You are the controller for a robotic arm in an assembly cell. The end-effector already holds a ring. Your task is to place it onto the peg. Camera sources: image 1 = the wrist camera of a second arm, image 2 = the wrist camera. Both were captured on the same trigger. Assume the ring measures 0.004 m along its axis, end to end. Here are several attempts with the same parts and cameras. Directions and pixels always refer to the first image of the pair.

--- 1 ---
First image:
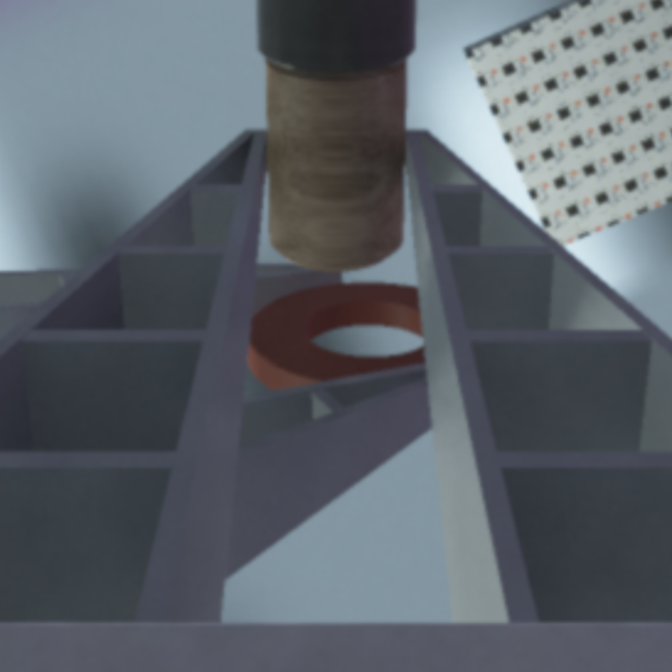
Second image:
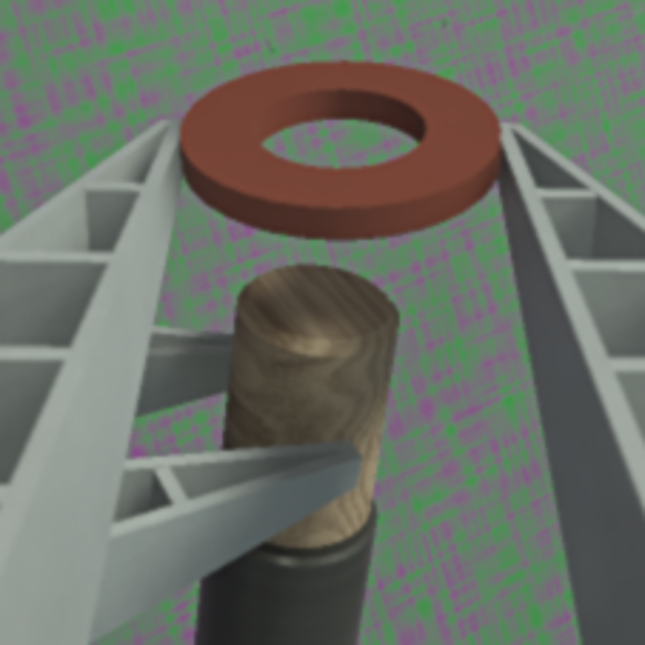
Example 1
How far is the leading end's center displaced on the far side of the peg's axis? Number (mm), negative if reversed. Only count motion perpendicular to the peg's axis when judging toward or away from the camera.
3.3

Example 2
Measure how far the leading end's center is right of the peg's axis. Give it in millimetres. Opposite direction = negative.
4.8

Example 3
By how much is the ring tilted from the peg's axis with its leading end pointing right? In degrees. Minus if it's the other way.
0

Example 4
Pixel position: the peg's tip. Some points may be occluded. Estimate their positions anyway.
[336, 243]

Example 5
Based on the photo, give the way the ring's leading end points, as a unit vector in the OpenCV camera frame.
[0.00, -0.98, -0.20]

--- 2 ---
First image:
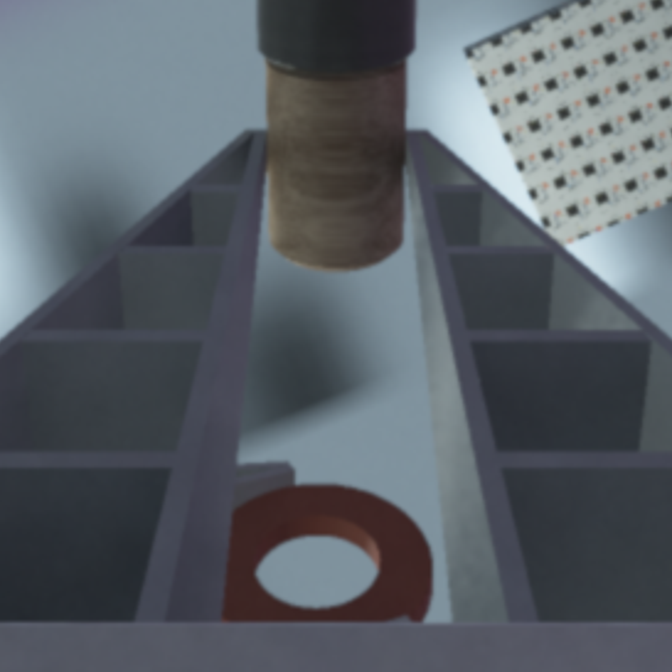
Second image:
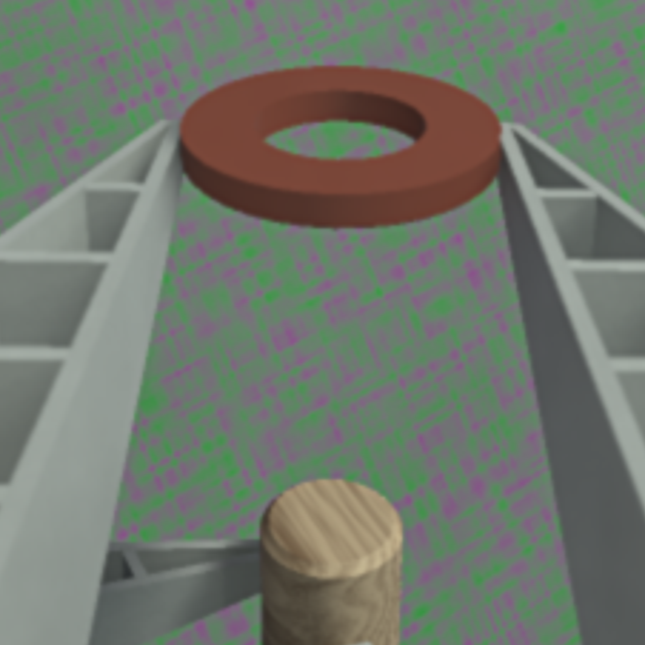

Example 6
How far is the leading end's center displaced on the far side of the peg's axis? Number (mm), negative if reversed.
-0.9

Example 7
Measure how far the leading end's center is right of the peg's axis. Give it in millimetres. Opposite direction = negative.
-3.1

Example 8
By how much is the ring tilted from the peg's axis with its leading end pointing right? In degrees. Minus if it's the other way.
0

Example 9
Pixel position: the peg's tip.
[336, 243]

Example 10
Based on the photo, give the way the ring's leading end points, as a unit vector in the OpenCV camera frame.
[0.00, -0.94, -0.33]
